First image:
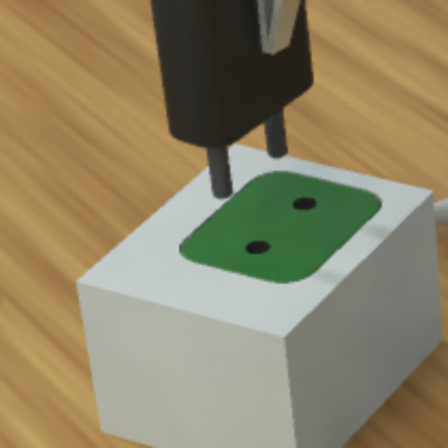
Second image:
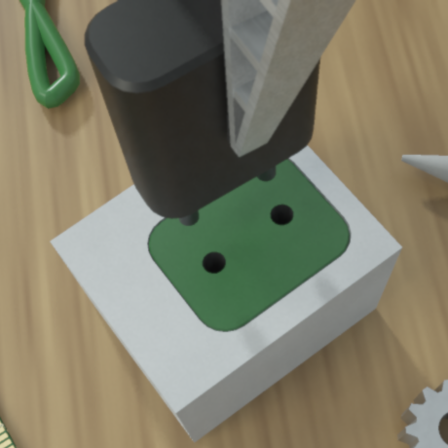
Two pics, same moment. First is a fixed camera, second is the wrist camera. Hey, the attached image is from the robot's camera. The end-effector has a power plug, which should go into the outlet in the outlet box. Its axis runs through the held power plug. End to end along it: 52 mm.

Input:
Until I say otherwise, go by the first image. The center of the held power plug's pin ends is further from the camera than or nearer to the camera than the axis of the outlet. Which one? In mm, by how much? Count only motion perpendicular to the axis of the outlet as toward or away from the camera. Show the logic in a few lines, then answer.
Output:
The first image: lower end at (250, 174), outlet at (281, 225)
The second image: lower end at (227, 195), outlet at (248, 238)
Let g be the gap along the axis, d the offset away from the first image's camera, and s the offset to the right in the first image
s ≈ -5.2 mm
In the first image it looks 11.0 mm out along the axis: 0.86 g + 0.51 d = 11.0
In the second image it looks 9.2 mm out along the axis: 0.44 g + 0.84 d - 0.33 s = 9.2
Solving: g = 10.9 mm, d = 3.2 mm
Final answer: further, 3.2 mm
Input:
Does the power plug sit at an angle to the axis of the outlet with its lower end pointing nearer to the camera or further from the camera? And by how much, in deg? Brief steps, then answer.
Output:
If it were straight, the power plug would be seen about 60° from end-on
It's seen about 61° from end-on
Its upper end leans 61 - 60 = 1° further from the camera, so its lower end points nearer to the camera
Final answer: nearer, 1 deg
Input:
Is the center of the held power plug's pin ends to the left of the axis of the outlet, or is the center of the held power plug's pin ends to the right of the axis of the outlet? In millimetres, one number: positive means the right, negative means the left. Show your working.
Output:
Lower end at (250, 174), outlet at (281, 225)
Gap along the axis ≈ 10.9 mm
Pushed straight in, it lands at (255, 220)
Its miss has a component of 24.9 px to the left
Scale that way ≈ 4.75 px/mm
Offset = 24.9 / 4.75 = 5.2 mm
Final answer: -5.2
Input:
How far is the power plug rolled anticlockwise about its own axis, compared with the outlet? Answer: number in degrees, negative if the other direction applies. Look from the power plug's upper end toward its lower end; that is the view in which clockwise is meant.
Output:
-5
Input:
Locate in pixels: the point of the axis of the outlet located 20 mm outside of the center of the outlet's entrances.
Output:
(272, 141)
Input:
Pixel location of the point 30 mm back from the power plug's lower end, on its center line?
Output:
(234, 43)
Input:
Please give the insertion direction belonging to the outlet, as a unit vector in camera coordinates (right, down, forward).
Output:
[0.06, 0.76, 0.64]
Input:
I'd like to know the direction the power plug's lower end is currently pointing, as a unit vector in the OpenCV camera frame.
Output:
[0.07, 0.77, 0.63]
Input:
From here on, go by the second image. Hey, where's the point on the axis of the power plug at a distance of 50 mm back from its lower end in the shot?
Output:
(206, 10)
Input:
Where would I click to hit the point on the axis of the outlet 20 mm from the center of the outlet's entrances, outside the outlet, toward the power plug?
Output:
(245, 192)
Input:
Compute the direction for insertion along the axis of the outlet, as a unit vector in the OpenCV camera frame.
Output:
[0.08, 0.29, 0.95]
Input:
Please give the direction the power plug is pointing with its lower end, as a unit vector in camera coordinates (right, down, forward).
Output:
[0.08, 0.31, 0.95]
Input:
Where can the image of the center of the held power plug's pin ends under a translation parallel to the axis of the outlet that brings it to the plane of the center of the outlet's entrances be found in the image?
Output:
(230, 220)
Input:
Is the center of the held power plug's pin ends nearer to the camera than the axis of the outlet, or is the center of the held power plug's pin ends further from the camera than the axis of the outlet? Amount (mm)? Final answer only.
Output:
further, 4.9 mm
